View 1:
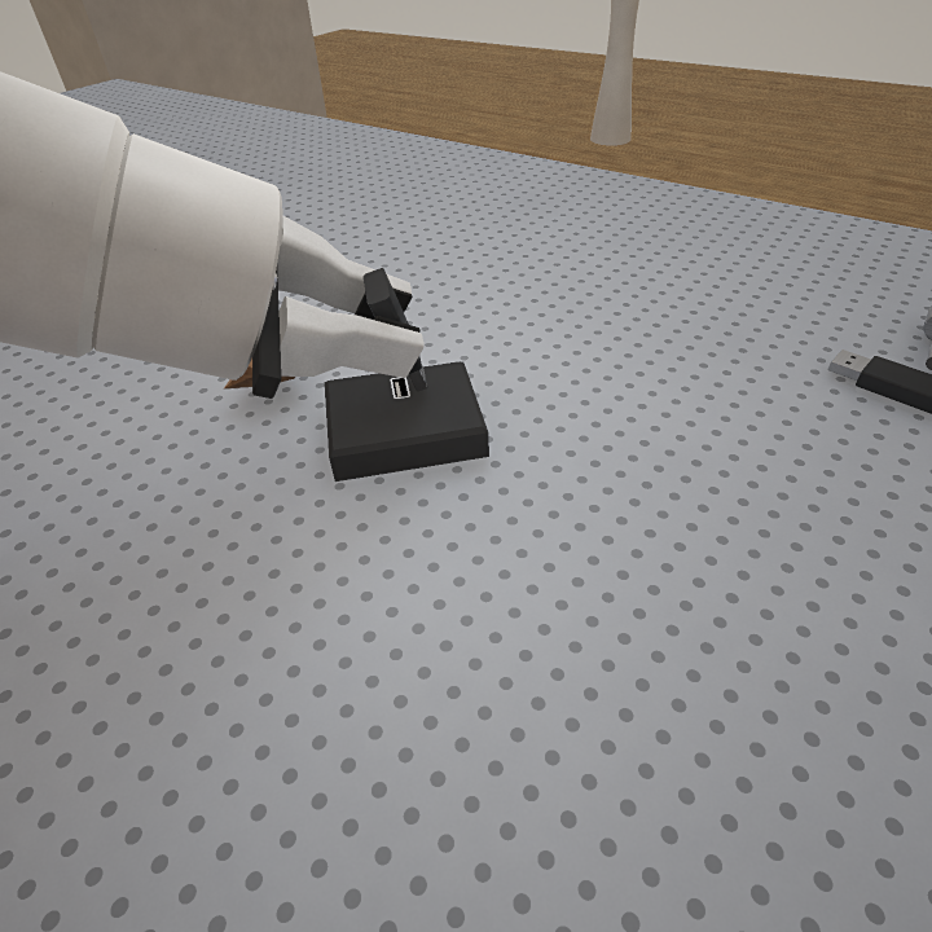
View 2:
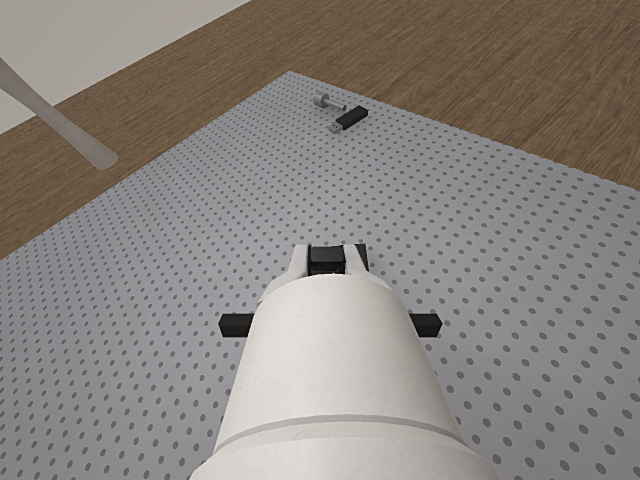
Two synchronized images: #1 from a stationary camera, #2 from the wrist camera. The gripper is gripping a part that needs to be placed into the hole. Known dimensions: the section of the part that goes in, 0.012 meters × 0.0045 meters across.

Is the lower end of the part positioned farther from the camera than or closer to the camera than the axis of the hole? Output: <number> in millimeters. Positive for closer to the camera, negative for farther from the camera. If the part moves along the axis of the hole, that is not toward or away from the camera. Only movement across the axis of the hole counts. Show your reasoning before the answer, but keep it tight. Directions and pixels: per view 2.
View 2: tip at (323, 268), hole at (322, 280)
View 1: tip at (420, 379), hole at (400, 387)
Let g be the gap along the axis, d the offset away from view 2's camera, and s the offset to the right in view 2
s ≈ 4.0 mm
In view 2 it looks 7.7 mm out along the axis: 0.37 g + 0.93 d - 0.03 s = 7.7
In view 1 it looks 2.2 mm out along the axis: 0.81 g + 0.22 d - 0.54 s = 2.2
Solving: g = 3.5 mm, d = 7.0 mm
Final answer: -7.0
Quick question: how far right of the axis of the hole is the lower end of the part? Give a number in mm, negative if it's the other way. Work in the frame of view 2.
4.0
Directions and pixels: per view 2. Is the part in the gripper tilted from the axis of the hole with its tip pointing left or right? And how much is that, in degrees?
4 degrees left
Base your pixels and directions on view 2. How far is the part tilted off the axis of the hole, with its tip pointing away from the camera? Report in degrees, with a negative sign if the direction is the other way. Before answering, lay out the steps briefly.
Tip at (323, 268)
30 mm back along its center line: (325, 260)
If it were straight, that would be at (316, 248)
The difference has a component of 13.5 px closer to the camera
At about 1.53 px/mm, that's 13.5 / 1.53 = 8.8 mm
Its upper end leans asin(8.8 / 30) = 17° that way, so its tip points farther from the camera
Final answer: 17
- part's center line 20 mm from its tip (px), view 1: (403, 343)
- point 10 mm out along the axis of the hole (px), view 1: (397, 366)
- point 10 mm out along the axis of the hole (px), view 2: (320, 275)
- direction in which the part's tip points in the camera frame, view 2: [0.00, 0.25, 0.97]
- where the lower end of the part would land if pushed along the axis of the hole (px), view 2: (324, 269)
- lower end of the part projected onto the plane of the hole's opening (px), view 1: (420, 386)
